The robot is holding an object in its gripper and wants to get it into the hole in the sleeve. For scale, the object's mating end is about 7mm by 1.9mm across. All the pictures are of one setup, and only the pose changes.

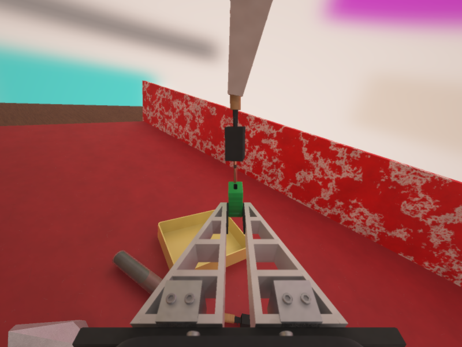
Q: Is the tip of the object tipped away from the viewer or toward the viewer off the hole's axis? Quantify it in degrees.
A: toward, 12 degrees
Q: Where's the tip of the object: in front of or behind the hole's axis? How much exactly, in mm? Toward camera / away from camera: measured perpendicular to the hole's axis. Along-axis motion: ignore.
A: behind, 3.3 mm
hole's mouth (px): [235, 186]
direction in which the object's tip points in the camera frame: [0.00, 0.96, 0.27]

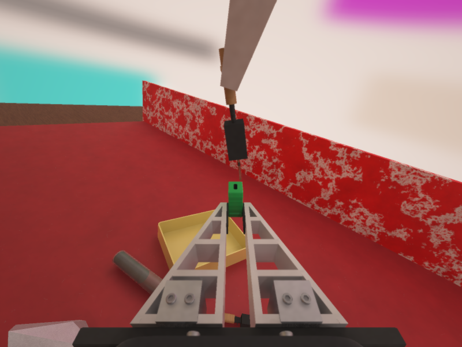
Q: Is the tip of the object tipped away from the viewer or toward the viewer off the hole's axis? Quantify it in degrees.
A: toward, 1 degree
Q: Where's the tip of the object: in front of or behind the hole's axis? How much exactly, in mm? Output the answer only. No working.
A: in front, 0.7 mm
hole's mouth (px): [235, 186]
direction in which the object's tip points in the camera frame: [0.13, 0.89, 0.43]

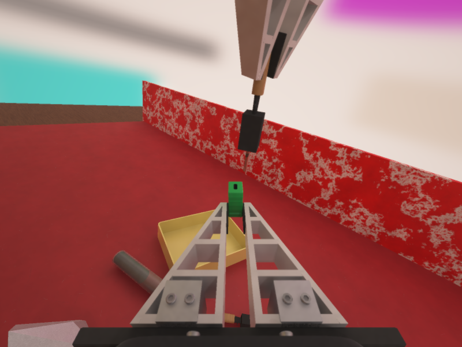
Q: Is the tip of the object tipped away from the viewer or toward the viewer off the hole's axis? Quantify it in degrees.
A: away, 2 degrees
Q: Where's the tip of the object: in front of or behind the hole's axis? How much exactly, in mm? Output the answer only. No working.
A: behind, 3.1 mm
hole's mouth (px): [235, 186]
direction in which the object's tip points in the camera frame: [-0.11, 0.86, 0.50]

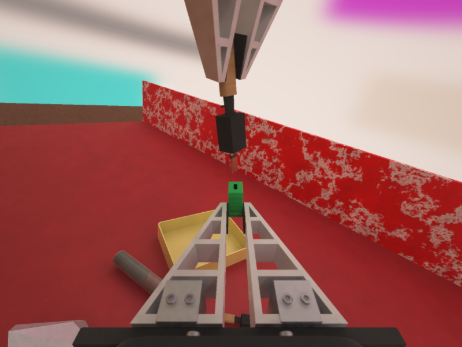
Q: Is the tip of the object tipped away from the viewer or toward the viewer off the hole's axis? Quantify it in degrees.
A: toward, 1 degree
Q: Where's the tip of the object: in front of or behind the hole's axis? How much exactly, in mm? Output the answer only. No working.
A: behind, 1.5 mm
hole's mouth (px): [235, 186]
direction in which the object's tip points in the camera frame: [0.08, 0.89, 0.45]

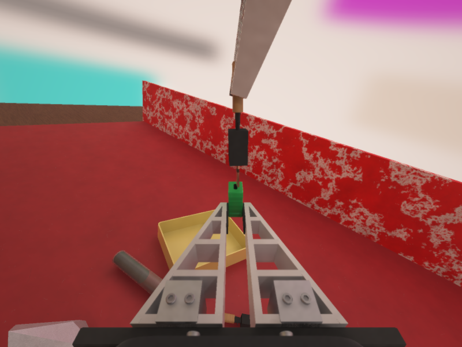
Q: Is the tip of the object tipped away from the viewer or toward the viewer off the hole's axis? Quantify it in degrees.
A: toward, 8 degrees
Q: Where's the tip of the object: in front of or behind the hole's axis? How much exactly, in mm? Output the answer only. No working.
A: in front, 1.1 mm
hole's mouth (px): [235, 186]
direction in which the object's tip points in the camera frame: [0.01, 0.95, 0.33]

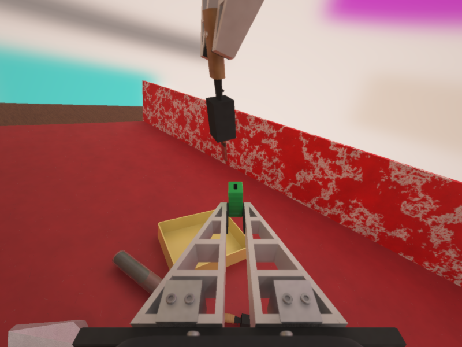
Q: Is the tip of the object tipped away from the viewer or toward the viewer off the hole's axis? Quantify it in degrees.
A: away, 8 degrees
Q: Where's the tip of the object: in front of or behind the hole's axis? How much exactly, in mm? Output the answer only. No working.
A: behind, 0.3 mm
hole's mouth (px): [235, 186]
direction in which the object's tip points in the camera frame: [0.06, 0.81, 0.58]

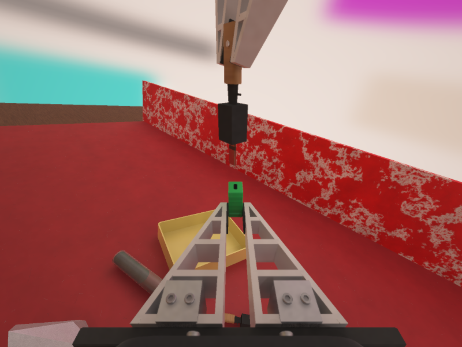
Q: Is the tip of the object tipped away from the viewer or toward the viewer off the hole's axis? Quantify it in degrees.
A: 0 degrees
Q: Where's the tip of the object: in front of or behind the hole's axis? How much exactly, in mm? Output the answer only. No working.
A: behind, 0.8 mm
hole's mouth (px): [235, 186]
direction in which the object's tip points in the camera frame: [0.00, 0.89, 0.46]

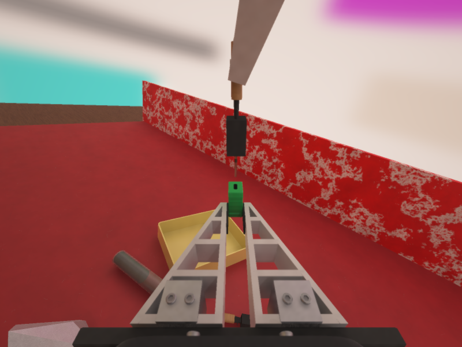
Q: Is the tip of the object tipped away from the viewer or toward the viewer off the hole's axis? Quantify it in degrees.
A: 0 degrees
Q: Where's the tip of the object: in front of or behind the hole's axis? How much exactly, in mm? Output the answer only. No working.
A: 0.0 mm
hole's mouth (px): [235, 186]
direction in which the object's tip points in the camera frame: [0.00, 0.89, 0.46]
